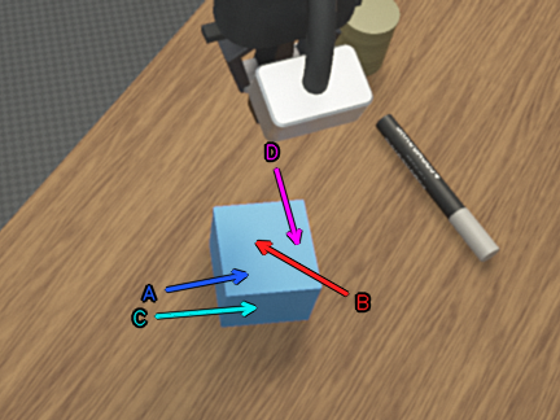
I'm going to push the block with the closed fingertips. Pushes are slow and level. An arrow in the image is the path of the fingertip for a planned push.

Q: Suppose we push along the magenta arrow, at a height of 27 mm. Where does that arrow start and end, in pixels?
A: From (276, 169) to (297, 242)

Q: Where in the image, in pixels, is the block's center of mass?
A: (261, 264)

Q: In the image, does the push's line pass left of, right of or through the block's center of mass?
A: Right of it

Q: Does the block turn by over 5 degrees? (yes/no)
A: yes
